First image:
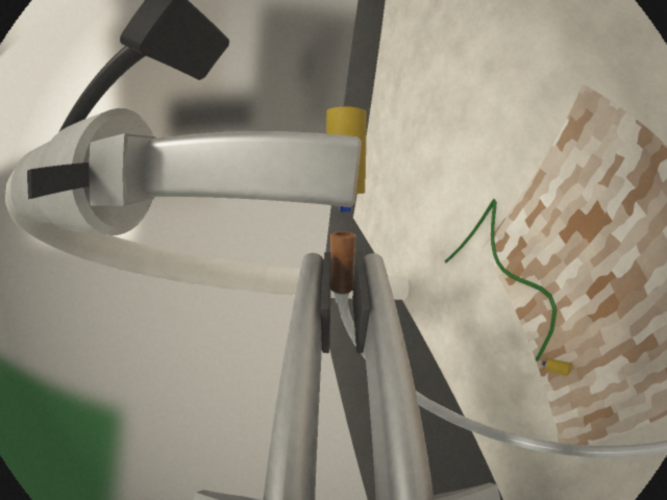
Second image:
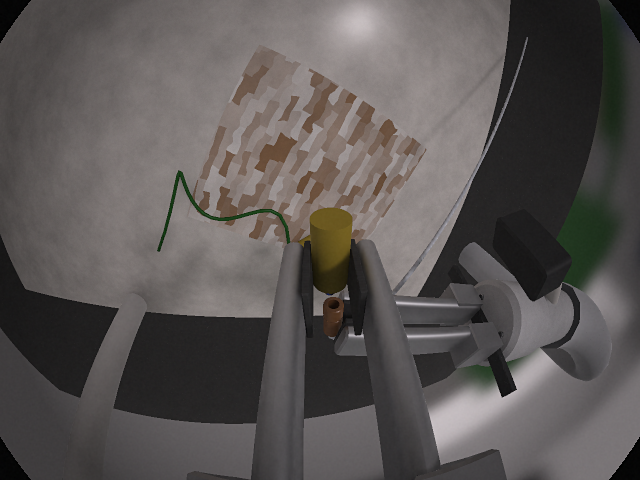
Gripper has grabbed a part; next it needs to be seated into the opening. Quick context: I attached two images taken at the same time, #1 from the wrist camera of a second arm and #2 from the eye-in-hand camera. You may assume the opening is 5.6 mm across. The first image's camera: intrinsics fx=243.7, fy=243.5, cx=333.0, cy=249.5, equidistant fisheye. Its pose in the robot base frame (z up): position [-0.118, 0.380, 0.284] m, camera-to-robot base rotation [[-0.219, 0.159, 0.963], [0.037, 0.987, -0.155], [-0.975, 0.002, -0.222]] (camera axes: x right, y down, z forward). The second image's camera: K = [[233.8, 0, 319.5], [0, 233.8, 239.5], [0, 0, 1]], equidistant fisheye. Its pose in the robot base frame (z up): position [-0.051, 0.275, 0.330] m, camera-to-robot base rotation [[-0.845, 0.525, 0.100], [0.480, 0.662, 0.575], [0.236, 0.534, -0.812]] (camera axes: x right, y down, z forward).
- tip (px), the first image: [345, 211]
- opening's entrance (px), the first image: [343, 234]
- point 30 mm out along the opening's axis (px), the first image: [344, 155]
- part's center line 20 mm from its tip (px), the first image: [346, 158]
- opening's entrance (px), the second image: [333, 304]
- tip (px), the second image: [329, 291]
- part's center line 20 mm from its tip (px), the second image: [330, 258]
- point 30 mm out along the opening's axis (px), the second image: [335, 257]
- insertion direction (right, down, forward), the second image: [0.02, 0.80, 0.61]
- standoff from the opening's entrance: 8.7 mm
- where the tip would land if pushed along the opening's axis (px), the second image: [329, 303]
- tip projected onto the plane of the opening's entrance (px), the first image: [344, 232]

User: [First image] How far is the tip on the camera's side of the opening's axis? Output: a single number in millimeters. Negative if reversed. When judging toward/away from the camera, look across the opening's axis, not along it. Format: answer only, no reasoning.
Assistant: -1.9

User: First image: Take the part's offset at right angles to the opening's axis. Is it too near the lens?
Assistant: No
